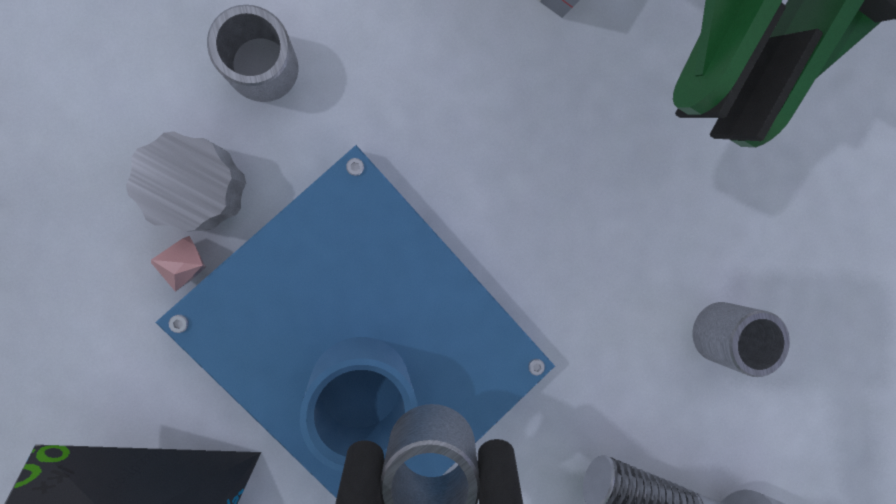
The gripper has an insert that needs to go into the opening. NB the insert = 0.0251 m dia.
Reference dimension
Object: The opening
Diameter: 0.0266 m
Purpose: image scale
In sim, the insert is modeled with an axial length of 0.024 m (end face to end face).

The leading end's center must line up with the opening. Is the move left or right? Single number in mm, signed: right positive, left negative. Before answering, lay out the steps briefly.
Leading end at (431,445), opening at (359,416)
Gap along the axis ≈ 4.4 mm
Pushed straight in, it lands at (430,439)
Its miss has a component of 65.3 px right
Scale that way ≈ 3.43 px/mm
Offset = 65.3 / 3.43 = 19.0 mm
So: -19.0

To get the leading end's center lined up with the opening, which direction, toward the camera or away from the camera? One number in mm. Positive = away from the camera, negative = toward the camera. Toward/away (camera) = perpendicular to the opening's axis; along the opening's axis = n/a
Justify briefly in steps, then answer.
Leading end at (431,445), opening at (359,416)
Gap along the axis ≈ 4.4 mm
Pushed straight in, it lands at (430,439)
Its miss has a component of 37.6 px away from the camera
Scale that way ≈ 3.3 px/mm
Offset = 37.6 / 3.3 = 11.4 mm
So: -11.4

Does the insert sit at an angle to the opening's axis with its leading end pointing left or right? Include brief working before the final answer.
Leading end at (431,445)
20 mm back along its center line: (430,481)
If it were straight, that would be at (441,476)
The difference has a component of 12.2 px left
At about 3.94 px/mm, that's 12.2 / 3.94 = 3.1 mm
Its back end leans asin(3.1 / 20) = 9° that way, so its leading end points right
So: Right

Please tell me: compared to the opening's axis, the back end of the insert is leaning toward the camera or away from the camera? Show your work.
Leading end at (431,445)
20 mm back along its center line: (430,481)
If it were straight, that would be at (441,476)
The difference has a component of 2.9 px away from the camera
At about 3.79 px/mm, that's 2.9 / 3.79 = 0.8 mm
Its back end leans asin(0.8 / 20) = 2° that way, so its leading end points toward the camera
So: Away

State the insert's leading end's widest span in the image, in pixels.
86

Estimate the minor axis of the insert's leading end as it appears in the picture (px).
82

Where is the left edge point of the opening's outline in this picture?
(314,426)

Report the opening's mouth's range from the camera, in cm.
17.1 cm

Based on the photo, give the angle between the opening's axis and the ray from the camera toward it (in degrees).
19

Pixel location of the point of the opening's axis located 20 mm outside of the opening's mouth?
(359,443)

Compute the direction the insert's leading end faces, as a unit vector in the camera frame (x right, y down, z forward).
[-0.01, -0.11, 0.99]
